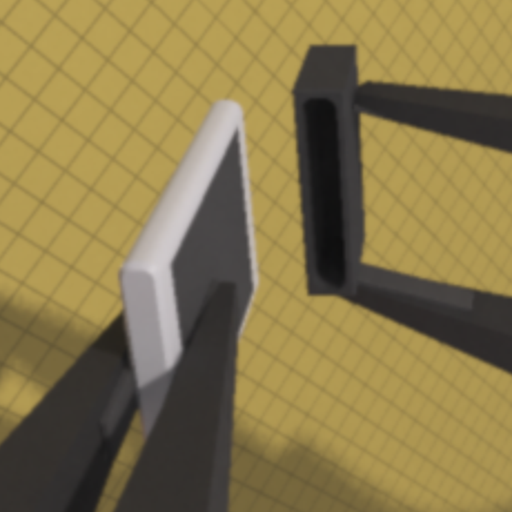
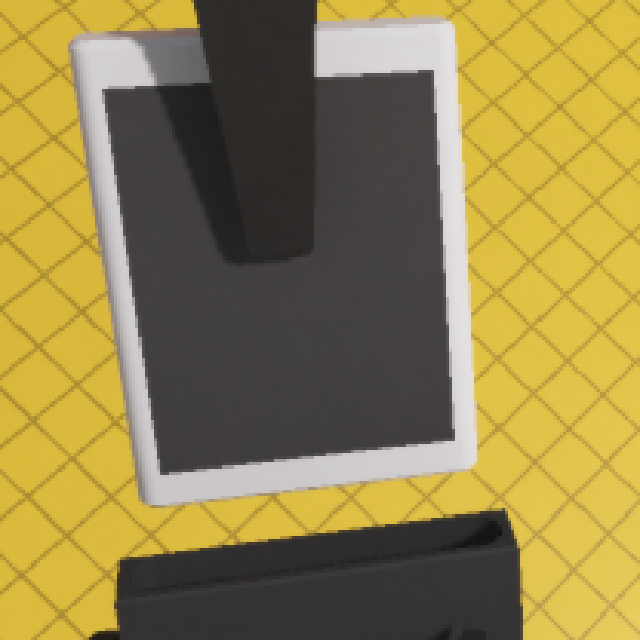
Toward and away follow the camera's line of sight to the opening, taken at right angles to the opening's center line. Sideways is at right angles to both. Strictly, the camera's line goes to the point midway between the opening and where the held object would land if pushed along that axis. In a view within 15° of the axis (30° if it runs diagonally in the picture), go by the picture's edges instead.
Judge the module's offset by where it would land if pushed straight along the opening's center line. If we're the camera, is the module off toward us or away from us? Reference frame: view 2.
away from us
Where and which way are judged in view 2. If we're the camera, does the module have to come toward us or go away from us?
toward us
